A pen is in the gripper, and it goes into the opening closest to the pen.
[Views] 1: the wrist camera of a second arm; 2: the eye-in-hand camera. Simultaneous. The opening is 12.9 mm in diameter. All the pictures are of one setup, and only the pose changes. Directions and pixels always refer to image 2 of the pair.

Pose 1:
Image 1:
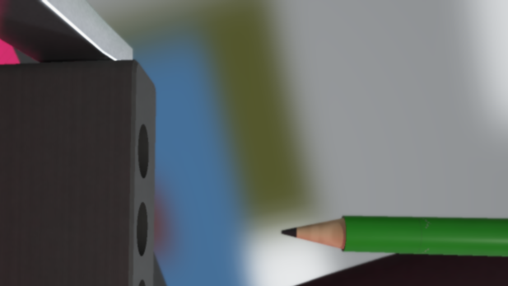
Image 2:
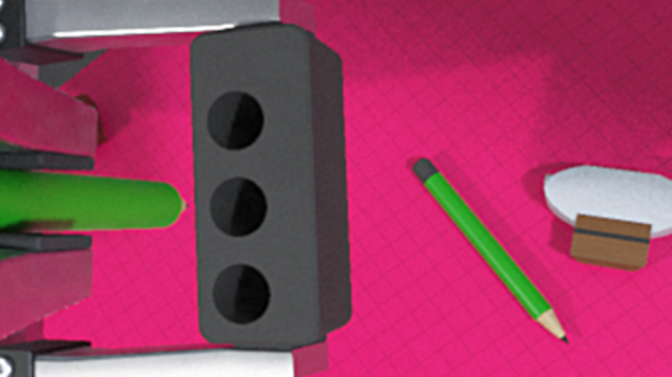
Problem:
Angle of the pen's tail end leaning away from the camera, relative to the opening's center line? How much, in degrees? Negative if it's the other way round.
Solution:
0
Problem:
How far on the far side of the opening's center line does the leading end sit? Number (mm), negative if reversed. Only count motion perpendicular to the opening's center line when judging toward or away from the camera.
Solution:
0.0
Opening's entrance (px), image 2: [238, 207]

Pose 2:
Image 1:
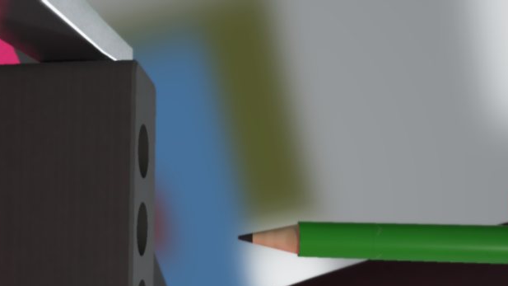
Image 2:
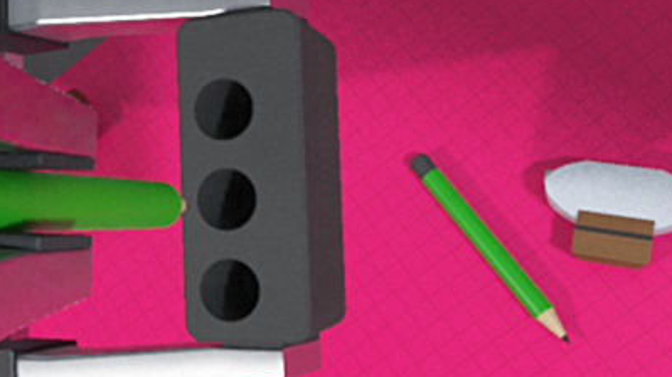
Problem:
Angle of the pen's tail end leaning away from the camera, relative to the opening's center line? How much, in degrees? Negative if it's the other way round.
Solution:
0
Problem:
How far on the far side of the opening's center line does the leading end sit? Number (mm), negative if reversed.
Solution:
+0.5
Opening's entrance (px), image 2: [226, 199]

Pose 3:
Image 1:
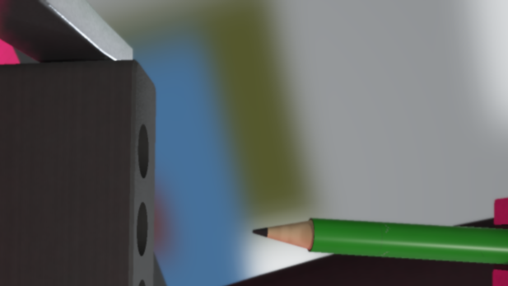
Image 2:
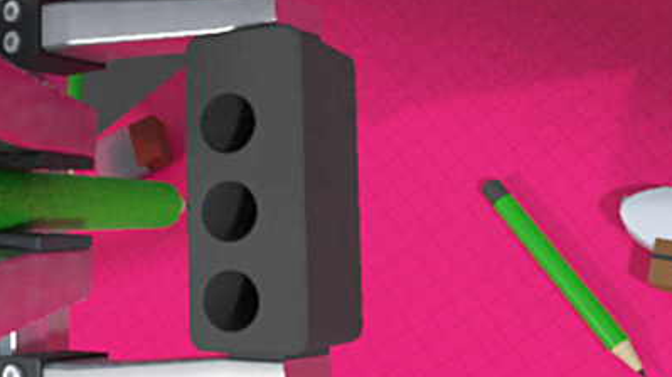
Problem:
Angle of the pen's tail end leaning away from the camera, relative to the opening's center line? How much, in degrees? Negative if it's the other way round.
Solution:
-7
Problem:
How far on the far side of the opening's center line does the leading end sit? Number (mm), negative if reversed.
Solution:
-3.4
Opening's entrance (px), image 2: [229, 211]
